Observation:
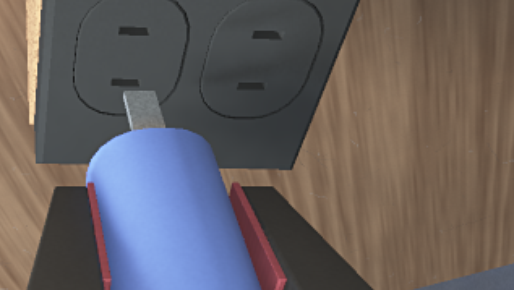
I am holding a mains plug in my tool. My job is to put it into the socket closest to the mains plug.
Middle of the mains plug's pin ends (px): (134, 116)
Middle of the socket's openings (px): (129, 57)
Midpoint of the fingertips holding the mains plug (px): (158, 205)
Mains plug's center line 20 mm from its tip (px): (150, 182)

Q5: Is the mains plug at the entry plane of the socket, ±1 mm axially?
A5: No
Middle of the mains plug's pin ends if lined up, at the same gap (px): (138, 92)
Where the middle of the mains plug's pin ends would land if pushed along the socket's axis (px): (126, 80)

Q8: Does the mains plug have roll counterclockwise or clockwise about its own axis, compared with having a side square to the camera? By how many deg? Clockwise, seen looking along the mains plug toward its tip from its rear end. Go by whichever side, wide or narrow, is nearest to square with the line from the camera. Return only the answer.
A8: 19° clockwise

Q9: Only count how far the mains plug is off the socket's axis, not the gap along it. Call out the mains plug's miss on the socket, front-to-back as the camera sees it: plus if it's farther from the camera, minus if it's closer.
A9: +6 mm

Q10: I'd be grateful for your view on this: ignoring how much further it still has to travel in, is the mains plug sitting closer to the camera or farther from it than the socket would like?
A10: farther

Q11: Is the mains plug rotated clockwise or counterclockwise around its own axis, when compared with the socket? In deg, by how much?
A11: 2° counterclockwise

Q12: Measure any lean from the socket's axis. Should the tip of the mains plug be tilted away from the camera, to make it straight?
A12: Yes

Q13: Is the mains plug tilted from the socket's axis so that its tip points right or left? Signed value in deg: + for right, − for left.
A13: -1
